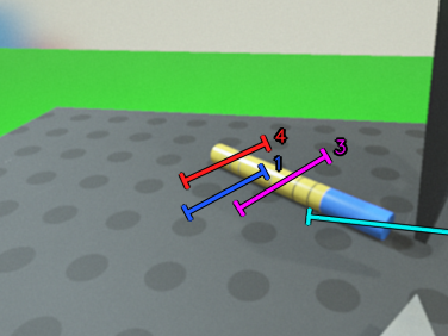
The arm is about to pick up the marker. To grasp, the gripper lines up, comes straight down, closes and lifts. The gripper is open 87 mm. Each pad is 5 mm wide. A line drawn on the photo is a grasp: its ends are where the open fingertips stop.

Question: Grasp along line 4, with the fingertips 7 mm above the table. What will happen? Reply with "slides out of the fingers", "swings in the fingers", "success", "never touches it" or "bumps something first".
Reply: success
